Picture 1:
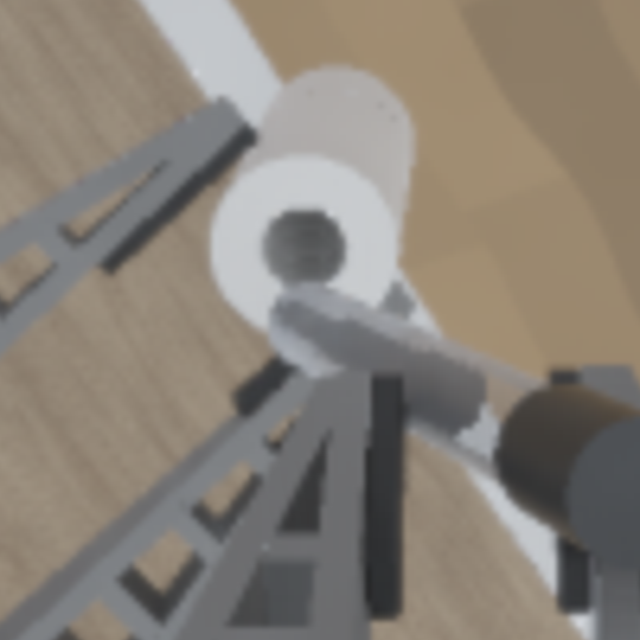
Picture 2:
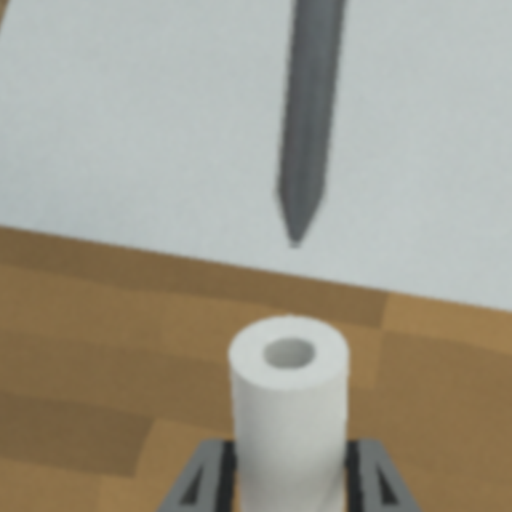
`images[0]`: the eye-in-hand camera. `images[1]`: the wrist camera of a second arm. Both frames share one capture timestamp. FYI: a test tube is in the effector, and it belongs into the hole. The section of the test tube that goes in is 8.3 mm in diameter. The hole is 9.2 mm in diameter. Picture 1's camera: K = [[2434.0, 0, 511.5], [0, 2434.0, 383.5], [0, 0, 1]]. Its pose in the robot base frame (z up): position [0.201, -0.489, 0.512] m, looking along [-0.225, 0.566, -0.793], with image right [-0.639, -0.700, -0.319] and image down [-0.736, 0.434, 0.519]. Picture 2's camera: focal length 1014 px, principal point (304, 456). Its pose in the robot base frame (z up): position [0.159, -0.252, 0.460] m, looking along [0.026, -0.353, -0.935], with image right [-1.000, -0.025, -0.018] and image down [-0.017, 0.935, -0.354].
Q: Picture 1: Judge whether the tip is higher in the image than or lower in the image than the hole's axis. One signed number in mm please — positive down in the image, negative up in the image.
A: 1.7
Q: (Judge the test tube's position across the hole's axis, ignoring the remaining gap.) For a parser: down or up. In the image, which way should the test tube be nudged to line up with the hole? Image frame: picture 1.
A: up
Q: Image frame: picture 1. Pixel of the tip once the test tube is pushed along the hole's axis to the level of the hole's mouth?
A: (306, 264)
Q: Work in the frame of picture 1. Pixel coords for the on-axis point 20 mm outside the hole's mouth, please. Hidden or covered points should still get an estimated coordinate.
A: (290, 294)
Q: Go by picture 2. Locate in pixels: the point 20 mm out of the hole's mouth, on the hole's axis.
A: (286, 251)
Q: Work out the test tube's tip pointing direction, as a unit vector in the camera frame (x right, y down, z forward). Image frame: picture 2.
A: [-0.11, 0.90, 0.43]
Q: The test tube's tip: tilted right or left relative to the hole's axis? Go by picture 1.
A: Left
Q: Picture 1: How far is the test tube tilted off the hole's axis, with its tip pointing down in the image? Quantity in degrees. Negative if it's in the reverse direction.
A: 7
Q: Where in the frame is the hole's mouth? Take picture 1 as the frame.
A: (304, 248)
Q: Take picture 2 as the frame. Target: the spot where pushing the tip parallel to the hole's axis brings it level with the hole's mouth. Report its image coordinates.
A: (296, 355)
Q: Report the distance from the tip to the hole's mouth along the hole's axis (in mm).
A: 21.5 mm
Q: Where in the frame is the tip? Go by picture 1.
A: (291, 315)
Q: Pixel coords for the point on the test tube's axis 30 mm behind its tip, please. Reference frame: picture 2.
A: (316, 40)
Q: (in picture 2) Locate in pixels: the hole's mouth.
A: (288, 351)
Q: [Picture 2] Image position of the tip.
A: (295, 246)
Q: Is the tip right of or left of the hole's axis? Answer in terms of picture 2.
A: Right
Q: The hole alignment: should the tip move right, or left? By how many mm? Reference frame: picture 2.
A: Left, 1.3 mm
